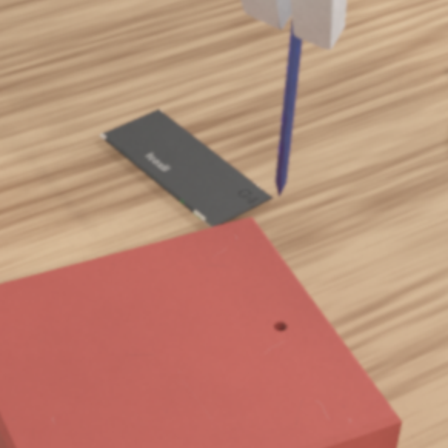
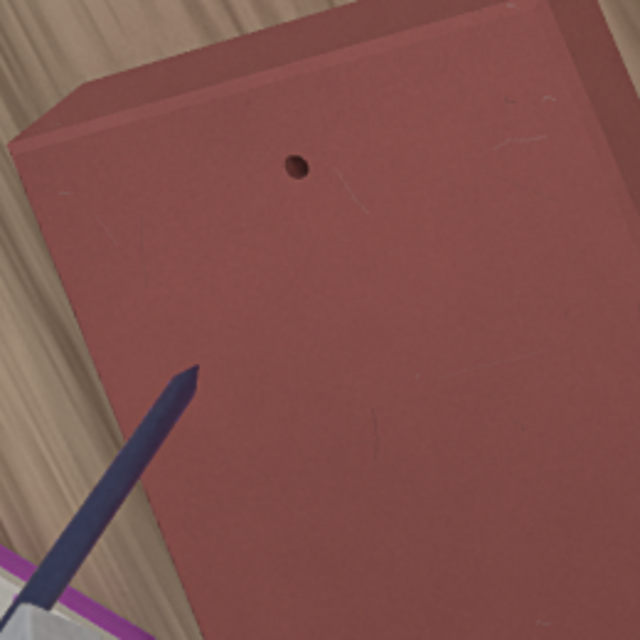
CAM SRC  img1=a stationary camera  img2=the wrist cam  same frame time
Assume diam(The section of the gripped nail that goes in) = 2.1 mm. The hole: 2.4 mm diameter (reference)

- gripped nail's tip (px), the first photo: (279, 195)
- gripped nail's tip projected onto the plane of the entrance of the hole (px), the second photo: (311, 200)
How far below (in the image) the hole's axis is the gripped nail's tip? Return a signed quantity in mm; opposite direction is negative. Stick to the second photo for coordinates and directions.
+3.0
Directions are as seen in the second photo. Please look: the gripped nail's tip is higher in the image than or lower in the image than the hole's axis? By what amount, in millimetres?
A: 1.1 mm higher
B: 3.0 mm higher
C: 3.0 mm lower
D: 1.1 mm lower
C
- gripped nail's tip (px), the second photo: (197, 366)
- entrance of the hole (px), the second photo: (296, 168)
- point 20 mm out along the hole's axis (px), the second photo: (230, 256)
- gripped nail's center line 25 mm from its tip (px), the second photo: (61, 563)
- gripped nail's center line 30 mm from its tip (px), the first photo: (295, 48)
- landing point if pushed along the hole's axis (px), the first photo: (264, 331)
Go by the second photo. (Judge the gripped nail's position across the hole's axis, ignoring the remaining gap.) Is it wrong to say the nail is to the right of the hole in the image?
No
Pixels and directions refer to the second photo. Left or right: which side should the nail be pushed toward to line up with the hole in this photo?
left
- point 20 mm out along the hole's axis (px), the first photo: (289, 245)
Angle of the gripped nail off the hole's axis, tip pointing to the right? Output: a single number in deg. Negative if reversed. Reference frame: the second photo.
0
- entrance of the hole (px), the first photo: (280, 326)
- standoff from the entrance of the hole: 32.6 mm
